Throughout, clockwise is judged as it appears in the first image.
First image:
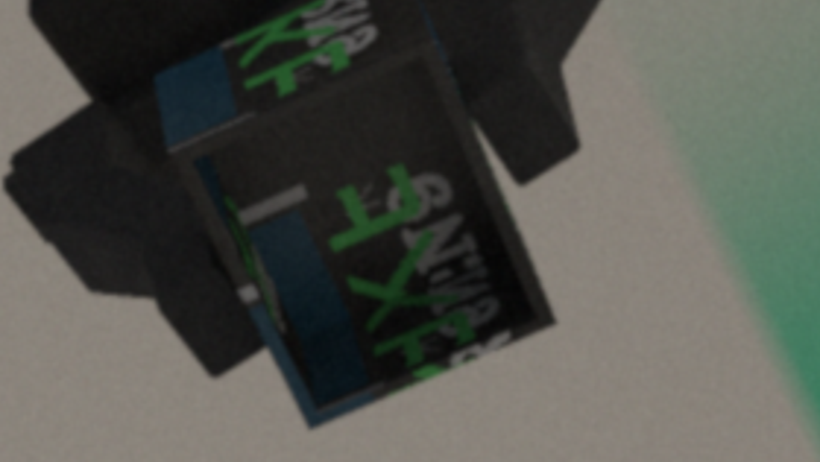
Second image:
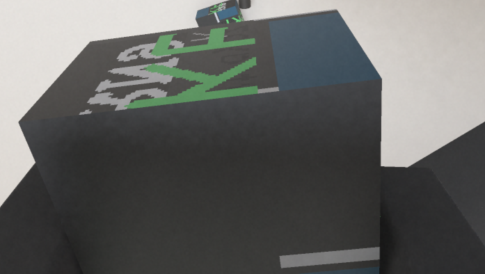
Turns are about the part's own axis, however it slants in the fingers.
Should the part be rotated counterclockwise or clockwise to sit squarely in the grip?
counterclockwise
